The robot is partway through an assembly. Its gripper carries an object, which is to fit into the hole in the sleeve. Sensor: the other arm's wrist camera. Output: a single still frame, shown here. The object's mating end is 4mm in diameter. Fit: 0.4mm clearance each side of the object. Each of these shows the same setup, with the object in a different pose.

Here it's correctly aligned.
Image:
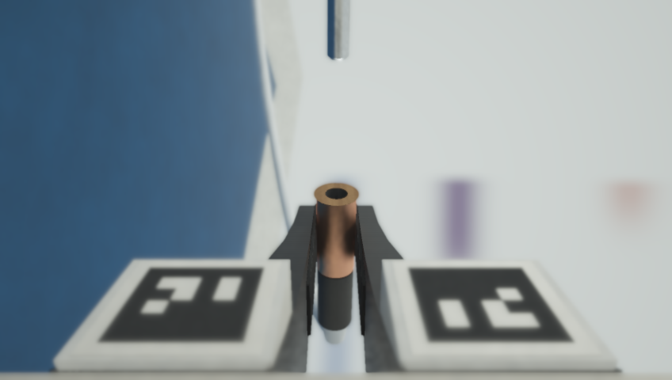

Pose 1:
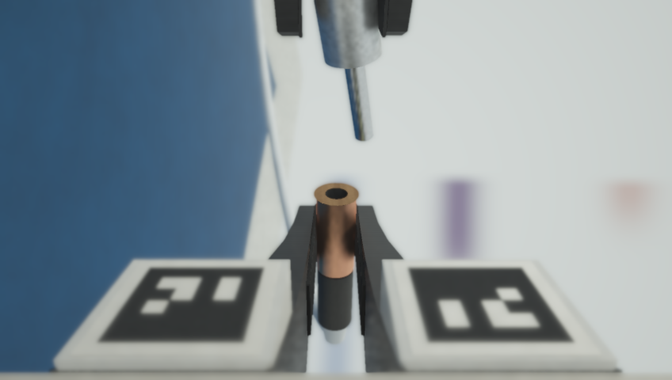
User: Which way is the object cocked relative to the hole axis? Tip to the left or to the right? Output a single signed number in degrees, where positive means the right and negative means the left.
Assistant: 9.0
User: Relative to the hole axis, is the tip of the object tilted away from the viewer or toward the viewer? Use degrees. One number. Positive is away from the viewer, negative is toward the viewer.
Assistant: 8.9
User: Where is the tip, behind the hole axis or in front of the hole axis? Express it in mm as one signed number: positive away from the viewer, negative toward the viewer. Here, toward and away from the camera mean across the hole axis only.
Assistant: 5.2
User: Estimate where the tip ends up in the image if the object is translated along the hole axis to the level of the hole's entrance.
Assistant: [362, 182]

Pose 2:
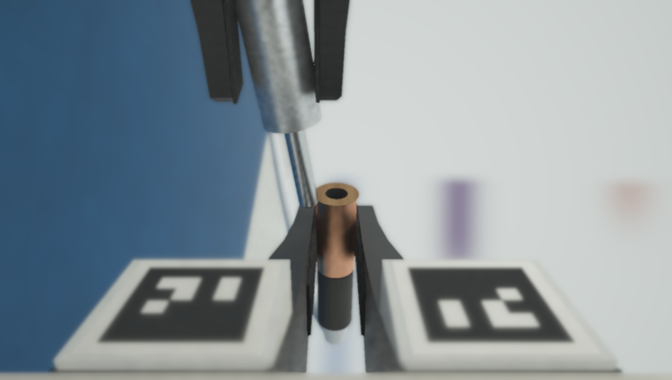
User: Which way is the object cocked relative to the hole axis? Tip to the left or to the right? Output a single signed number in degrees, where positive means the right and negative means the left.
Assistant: 8.5
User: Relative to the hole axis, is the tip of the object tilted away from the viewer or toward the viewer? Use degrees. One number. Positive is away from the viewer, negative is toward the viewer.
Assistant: 1.0
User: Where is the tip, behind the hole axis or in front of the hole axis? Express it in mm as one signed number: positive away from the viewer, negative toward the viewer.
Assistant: -4.7
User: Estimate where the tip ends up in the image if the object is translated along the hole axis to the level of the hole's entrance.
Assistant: [309, 205]

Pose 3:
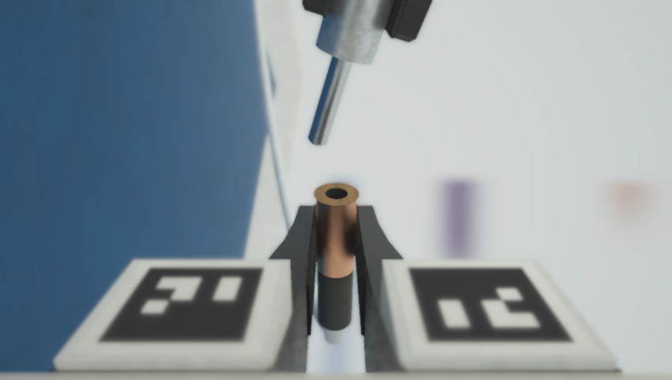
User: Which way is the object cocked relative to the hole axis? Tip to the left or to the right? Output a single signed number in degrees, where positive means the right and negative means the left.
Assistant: -16.4
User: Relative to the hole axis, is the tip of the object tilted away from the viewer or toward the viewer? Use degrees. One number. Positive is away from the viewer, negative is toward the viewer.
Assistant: -0.9
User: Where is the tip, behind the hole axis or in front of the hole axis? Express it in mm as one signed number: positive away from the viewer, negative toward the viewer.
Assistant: -0.4
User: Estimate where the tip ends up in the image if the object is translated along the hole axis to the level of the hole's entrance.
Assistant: [317, 194]

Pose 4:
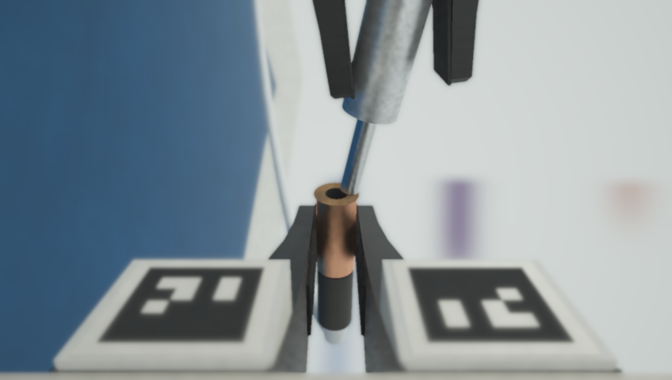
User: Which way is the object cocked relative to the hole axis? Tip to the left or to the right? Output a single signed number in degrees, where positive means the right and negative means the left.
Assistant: -11.4
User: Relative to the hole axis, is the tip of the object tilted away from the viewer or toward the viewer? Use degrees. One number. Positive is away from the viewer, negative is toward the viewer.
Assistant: 1.0
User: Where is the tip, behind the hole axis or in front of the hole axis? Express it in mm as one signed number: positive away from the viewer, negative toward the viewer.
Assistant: 0.1
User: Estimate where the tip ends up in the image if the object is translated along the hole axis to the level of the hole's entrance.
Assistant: [348, 193]

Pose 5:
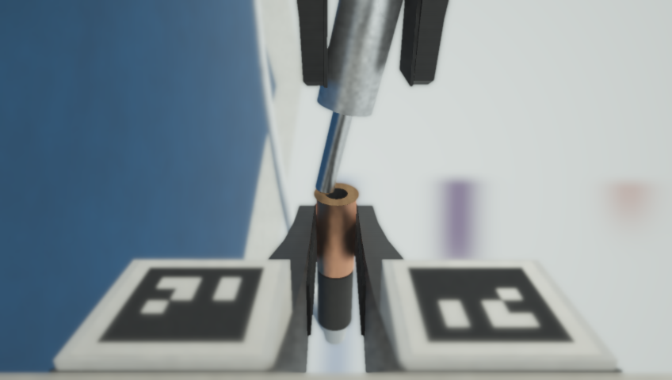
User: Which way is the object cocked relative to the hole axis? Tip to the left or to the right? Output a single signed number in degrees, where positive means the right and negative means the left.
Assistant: -12.5
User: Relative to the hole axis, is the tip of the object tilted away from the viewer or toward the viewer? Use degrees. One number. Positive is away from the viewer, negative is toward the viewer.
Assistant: -4.2
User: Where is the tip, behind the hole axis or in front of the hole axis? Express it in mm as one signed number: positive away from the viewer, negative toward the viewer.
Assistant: -1.7
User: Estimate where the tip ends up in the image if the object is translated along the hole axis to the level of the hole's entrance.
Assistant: [323, 197]

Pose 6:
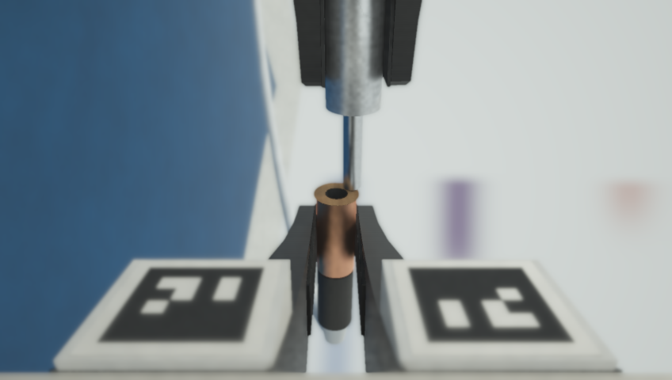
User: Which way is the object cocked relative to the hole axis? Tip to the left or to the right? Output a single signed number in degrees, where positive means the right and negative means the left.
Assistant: 0.9
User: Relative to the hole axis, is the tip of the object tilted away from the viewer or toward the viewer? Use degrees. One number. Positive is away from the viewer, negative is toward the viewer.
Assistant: -0.7
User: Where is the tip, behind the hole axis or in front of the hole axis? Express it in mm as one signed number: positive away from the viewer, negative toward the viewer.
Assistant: 2.1
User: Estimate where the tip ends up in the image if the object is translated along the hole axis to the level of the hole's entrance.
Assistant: [352, 188]
